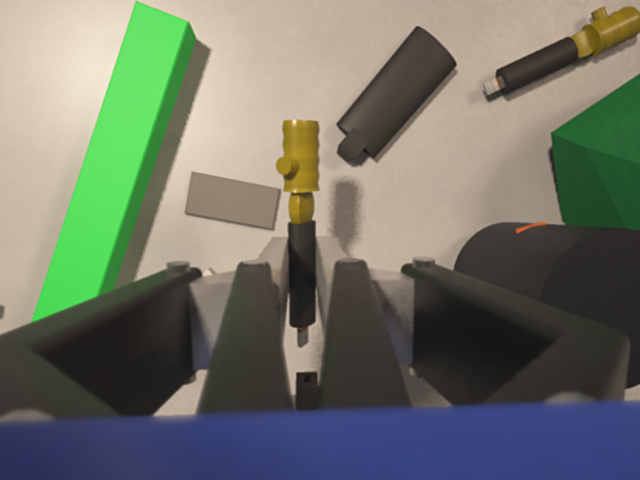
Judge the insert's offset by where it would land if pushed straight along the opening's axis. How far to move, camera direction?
5.0 mm toward the camera.
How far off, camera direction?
5.0 mm too far from the camera.
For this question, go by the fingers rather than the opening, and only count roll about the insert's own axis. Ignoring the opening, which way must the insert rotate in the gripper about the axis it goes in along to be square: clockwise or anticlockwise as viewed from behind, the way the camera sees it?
anticlockwise
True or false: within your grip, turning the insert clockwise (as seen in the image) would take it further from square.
True
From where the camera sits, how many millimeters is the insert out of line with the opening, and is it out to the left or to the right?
1.1 mm, to the left
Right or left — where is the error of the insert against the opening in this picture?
Left
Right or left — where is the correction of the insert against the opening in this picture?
Right
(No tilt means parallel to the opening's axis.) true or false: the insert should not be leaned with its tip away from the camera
true
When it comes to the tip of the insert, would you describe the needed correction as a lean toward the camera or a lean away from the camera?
Toward
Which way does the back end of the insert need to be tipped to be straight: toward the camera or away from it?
The back end needs to be tipped away from the camera.
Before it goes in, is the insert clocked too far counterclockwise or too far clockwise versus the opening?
clockwise
